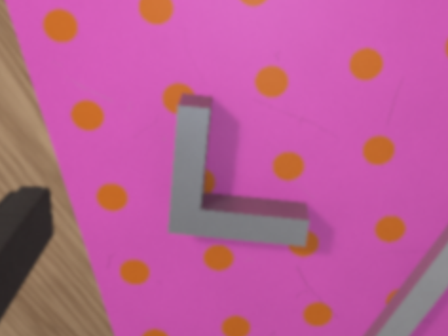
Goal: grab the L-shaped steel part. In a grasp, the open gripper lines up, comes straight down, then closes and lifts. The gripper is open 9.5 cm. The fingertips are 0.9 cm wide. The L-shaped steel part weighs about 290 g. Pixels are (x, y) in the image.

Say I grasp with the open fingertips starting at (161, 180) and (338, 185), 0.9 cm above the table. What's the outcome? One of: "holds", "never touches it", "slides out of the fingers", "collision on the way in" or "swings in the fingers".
holds
